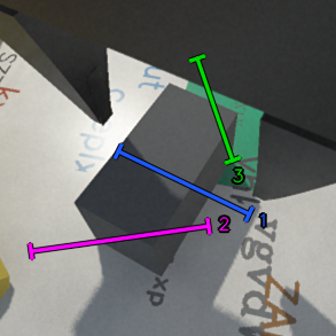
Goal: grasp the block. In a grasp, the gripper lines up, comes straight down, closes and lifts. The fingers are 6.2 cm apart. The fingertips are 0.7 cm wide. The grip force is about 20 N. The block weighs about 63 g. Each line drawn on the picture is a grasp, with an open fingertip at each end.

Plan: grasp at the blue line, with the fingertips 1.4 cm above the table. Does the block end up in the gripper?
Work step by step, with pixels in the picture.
Open fingertips: [118, 151] and [249, 214]
Way in: clear.
The fingers overlap it by 2.2 cm from their tips.
Width at the pads: 3.2 cm
Once gripped, the pads press on it head-on.
Weight: about 63 g
Center of mass: [165, 176], 0.3 cm horizontally from the middle of where it's gripped
The pads can hold that.
Answer: Yes.
